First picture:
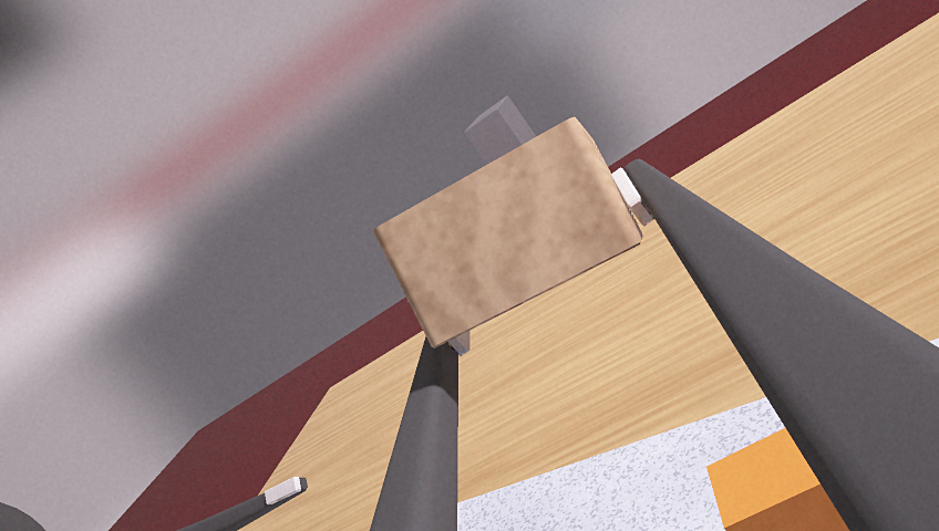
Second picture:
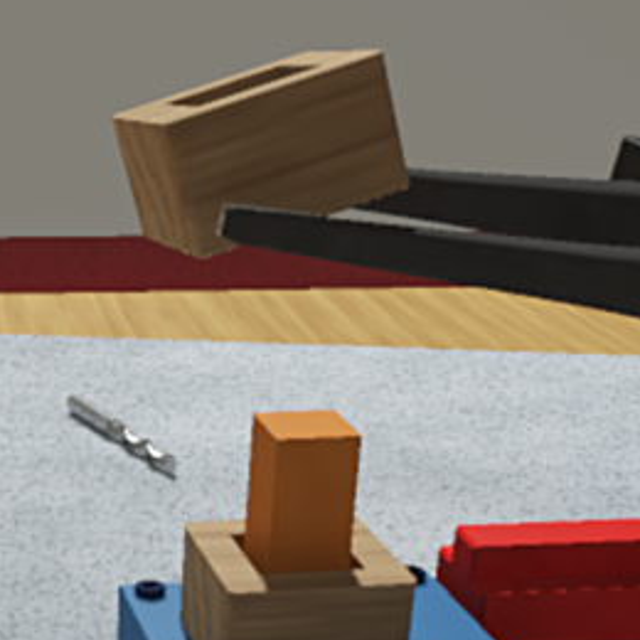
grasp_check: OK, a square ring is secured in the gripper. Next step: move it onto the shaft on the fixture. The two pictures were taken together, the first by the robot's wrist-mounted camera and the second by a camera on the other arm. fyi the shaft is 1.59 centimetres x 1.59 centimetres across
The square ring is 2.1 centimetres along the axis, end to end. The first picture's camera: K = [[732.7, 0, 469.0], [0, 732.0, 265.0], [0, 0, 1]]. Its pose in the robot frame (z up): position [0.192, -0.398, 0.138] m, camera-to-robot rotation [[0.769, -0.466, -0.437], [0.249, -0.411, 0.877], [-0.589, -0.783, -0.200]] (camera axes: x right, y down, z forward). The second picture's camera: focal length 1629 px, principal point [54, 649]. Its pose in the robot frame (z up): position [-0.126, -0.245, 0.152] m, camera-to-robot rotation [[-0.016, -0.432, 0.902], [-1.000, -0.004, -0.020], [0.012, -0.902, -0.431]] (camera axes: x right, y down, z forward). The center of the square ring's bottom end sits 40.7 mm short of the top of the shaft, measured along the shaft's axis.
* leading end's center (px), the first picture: [548, 287]
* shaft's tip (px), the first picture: [759, 474]
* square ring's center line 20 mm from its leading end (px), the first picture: [494, 184]
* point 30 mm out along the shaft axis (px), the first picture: [658, 330]
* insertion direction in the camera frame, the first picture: [0.59, 0.78, 0.20]
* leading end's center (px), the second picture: [270, 213]
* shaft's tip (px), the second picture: [306, 423]
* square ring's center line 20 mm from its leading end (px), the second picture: [240, 90]
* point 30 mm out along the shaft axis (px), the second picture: [319, 259]
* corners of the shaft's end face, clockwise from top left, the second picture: [252, 412], [334, 409], [362, 435], [277, 439]
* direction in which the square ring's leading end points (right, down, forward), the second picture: [0.28, 0.88, 0.38]
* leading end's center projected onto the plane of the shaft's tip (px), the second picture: [254, 449]
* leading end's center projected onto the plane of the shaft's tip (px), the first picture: [674, 460]
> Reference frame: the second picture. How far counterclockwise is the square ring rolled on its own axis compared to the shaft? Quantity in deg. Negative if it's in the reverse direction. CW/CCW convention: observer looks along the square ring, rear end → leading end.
3
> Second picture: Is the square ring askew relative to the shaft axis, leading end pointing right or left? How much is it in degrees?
right, 17°
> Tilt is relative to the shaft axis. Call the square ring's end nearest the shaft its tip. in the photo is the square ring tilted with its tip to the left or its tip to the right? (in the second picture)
right
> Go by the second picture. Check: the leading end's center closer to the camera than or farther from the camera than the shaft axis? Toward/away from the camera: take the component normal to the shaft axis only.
closer
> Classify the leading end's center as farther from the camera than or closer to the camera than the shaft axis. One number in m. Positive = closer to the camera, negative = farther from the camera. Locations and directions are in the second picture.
0.0169
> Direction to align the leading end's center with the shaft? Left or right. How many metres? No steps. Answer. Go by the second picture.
right, 0.0089 m
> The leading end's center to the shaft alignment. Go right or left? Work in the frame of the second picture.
right
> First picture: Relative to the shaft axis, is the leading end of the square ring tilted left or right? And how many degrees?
left, 8°
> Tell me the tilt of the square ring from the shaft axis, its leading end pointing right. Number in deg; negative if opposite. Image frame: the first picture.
-8
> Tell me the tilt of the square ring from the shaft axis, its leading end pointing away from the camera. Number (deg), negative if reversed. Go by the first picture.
-15
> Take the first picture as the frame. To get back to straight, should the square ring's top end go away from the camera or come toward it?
Toward
